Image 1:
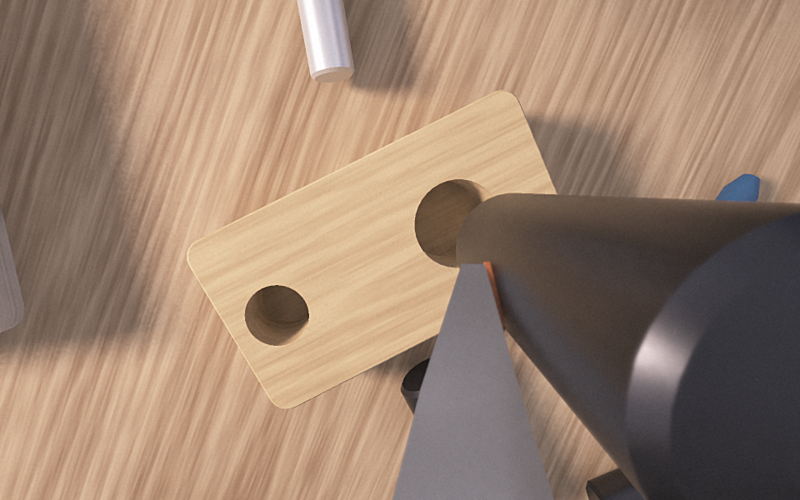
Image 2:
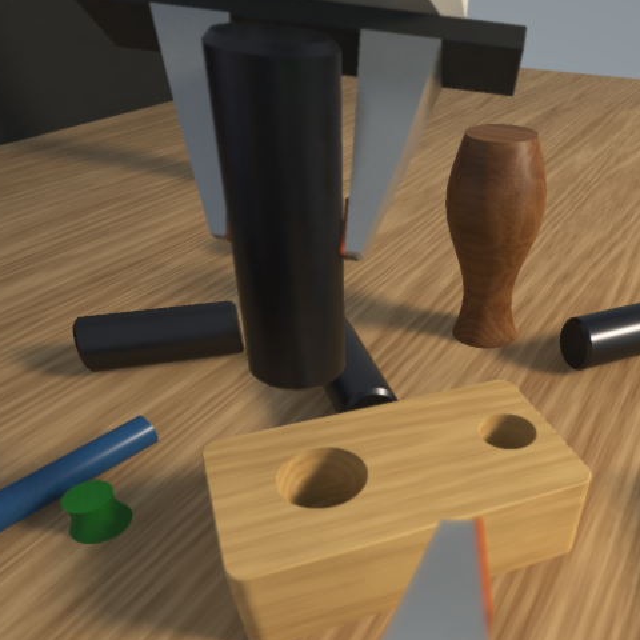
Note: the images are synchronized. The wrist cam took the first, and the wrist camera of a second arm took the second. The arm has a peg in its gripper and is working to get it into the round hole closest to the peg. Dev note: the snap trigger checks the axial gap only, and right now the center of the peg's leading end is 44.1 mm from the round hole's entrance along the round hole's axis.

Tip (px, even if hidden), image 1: (508, 247)
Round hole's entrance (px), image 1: (458, 224)
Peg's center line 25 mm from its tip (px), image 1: (541, 264)
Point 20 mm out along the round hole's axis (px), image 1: (472, 229)
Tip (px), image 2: (297, 367)
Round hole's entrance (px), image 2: (322, 476)
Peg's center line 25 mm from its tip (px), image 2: (292, 293)
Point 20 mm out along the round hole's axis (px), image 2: (315, 433)
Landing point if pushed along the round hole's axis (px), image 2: (314, 470)
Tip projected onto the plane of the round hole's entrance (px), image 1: (467, 231)
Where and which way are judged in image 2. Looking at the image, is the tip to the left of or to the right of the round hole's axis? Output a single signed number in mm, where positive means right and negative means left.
-2
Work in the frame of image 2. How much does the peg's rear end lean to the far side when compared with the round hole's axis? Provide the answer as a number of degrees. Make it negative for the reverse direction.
-1
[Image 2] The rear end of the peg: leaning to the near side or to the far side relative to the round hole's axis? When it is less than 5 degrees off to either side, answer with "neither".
neither
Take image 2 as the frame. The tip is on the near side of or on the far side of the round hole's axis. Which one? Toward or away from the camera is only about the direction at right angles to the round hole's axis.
Far side
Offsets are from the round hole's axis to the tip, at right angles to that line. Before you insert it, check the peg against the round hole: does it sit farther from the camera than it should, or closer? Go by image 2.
Farther
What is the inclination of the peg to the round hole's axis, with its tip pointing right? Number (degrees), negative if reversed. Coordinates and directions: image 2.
-4
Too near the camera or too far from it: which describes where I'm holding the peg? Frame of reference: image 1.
Too far from it.
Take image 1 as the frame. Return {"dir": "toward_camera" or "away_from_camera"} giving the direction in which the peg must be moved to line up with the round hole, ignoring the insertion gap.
{"dir": "toward_camera"}
